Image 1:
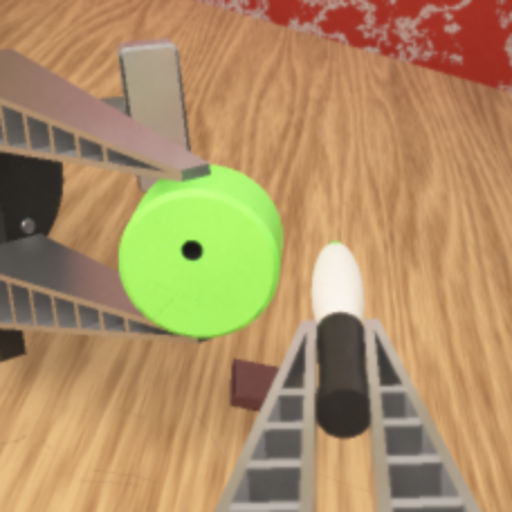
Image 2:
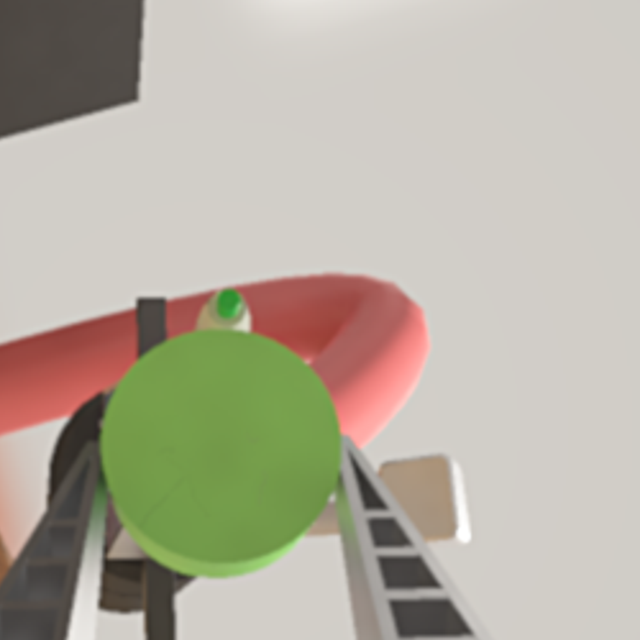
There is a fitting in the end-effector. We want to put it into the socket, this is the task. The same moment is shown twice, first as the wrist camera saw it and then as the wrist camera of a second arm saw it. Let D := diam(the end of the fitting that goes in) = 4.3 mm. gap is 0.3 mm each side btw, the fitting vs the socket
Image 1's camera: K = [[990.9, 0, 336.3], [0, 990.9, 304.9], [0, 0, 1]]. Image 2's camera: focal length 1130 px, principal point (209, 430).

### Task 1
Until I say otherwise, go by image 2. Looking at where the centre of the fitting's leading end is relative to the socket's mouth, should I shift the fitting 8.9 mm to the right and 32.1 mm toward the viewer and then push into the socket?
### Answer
Yes. It's already straight, so go ahead.
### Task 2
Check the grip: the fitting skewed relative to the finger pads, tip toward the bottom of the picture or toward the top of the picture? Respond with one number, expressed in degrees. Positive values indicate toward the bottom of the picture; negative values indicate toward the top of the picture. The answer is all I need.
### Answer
1
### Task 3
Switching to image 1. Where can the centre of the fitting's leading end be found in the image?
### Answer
(335, 249)
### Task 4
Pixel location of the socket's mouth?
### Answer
(192, 250)
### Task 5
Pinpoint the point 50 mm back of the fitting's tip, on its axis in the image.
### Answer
(340, 347)
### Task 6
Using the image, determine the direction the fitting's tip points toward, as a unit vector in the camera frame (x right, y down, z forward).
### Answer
[-0.02, -0.42, 0.91]
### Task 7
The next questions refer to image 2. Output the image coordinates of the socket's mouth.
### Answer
(242, 476)
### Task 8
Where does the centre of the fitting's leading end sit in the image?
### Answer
(229, 298)
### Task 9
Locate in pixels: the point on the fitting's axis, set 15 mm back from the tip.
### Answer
(223, 324)
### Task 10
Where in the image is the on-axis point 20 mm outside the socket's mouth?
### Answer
(235, 497)
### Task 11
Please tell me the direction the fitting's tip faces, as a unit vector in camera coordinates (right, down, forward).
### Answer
[0.05, -0.23, -0.97]
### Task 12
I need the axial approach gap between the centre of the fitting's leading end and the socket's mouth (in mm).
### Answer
0.2 mm
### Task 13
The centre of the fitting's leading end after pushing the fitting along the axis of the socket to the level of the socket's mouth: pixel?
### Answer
(229, 298)
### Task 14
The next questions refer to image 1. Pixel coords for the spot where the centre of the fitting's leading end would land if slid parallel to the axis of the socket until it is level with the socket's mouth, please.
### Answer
(335, 249)
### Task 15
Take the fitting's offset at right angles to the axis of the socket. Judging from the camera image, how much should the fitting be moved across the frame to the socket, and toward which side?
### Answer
32.7 mm toward the left
